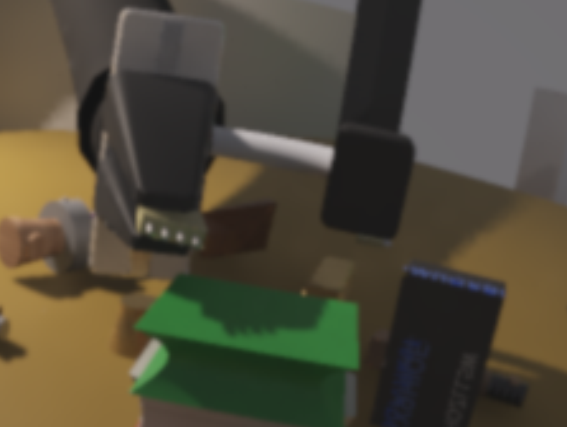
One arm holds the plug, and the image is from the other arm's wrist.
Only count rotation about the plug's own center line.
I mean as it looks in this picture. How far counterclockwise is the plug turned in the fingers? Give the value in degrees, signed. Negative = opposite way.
-8
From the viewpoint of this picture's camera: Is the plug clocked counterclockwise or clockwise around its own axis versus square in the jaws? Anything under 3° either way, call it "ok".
clockwise
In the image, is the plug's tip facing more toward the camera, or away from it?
toward
